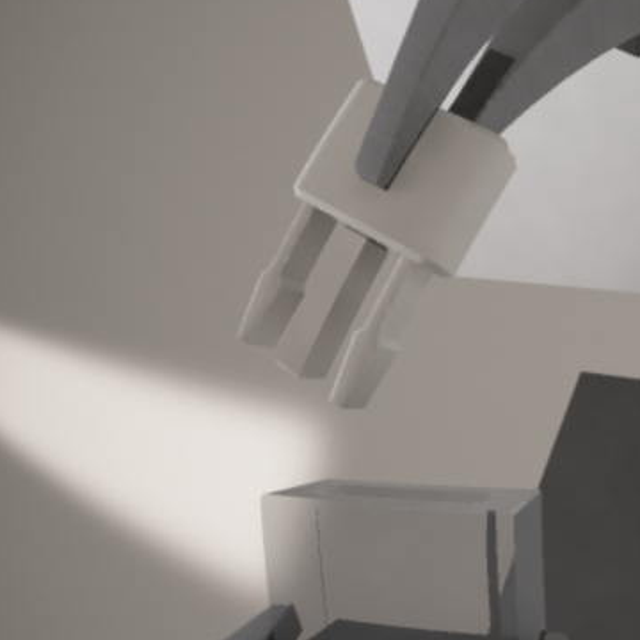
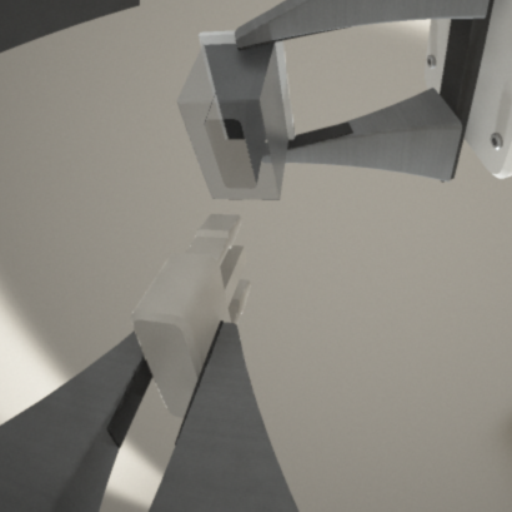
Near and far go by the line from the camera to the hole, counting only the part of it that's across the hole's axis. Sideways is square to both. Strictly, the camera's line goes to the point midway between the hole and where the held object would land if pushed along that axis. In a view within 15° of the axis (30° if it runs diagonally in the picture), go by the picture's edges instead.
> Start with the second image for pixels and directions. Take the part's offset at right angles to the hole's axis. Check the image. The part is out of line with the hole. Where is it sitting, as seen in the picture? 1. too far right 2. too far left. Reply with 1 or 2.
1
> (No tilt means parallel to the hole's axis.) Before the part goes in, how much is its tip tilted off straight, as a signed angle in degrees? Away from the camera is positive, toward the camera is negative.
+26°
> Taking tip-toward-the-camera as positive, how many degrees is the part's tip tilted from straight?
-26 degrees
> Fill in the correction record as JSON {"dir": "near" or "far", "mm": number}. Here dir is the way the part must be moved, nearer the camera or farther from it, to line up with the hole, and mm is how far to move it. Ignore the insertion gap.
{"dir": "near", "mm": 16.2}
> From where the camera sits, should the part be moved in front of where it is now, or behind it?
in front
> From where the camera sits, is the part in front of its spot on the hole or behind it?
behind
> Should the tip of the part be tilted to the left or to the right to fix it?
The tip should be tilted to the left.
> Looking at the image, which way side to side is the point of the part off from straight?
Right
